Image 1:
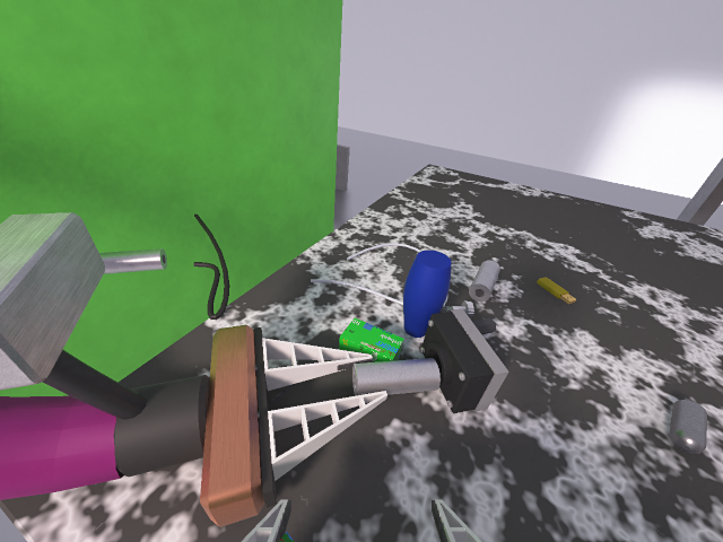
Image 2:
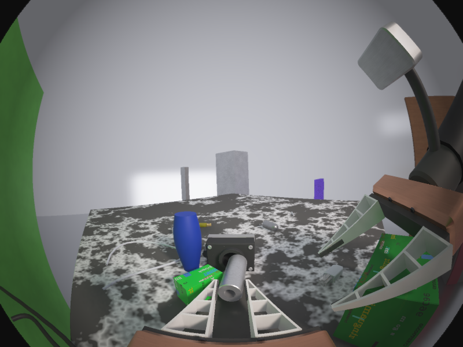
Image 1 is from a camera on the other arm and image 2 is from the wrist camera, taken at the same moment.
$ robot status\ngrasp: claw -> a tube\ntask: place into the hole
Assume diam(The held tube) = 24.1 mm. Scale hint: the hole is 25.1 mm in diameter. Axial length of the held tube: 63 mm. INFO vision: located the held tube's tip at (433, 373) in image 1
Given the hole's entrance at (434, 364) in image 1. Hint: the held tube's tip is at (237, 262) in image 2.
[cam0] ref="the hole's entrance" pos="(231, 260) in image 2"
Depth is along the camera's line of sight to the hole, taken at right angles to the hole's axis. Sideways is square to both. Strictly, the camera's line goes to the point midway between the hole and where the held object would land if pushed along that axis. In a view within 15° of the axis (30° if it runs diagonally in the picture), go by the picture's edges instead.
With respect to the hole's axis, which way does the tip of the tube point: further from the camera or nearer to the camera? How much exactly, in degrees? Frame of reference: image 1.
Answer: Nearer, 2.8°
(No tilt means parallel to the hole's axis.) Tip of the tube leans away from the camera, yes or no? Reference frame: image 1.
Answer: No
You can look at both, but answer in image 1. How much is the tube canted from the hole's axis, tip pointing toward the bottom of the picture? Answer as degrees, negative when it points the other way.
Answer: 3.9
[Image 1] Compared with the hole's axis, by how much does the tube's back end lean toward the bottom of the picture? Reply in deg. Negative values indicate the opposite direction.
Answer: -3.9
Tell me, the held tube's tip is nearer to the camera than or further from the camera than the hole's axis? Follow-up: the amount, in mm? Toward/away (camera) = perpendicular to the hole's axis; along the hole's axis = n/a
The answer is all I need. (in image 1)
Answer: Nearer, 4.5 mm
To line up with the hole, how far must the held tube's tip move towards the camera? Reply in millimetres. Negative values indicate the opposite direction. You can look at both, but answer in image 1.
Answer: -4.5
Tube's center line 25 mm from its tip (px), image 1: (403, 376)
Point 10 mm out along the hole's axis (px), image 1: (422, 366)
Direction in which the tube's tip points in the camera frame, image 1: [0.98, -0.02, 0.18]
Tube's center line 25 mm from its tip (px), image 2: (235, 273)
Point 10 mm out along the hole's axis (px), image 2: (231, 264)
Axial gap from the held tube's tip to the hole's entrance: 4.1 mm
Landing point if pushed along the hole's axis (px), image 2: (237, 260)
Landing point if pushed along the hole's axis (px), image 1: (438, 373)
